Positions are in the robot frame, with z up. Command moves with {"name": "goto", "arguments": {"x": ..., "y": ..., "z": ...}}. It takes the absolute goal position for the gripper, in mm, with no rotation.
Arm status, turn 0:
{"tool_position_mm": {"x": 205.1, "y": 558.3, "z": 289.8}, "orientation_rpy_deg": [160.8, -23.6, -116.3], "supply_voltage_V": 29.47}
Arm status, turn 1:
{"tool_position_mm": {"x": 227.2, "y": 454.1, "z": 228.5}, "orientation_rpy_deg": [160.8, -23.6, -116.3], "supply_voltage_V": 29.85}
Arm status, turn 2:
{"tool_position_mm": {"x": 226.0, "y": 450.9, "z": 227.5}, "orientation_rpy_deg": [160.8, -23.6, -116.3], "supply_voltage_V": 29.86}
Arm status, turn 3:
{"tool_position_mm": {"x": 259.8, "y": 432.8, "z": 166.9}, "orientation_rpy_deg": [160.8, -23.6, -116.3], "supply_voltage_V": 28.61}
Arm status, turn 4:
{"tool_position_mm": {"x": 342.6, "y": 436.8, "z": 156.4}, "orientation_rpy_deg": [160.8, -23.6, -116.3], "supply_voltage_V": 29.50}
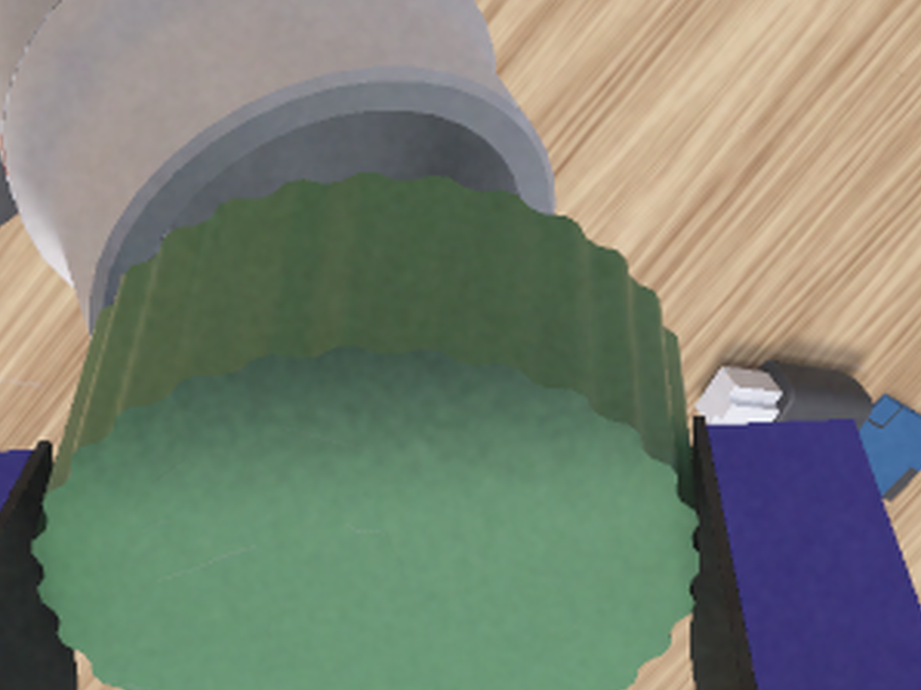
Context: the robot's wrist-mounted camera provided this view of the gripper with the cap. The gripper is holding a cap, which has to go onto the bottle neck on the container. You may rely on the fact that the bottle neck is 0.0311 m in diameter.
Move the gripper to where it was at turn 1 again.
{"name": "goto", "arguments": {"x": 227.2, "y": 454.1, "z": 228.5}}
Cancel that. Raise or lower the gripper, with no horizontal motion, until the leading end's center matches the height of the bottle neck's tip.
{"name": "goto", "arguments": {"x": 342.6, "y": 436.8, "z": 145.9}}
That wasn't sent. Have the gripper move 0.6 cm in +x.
{"name": "goto", "arguments": {"x": 348.6, "y": 436.8, "z": 156.4}}
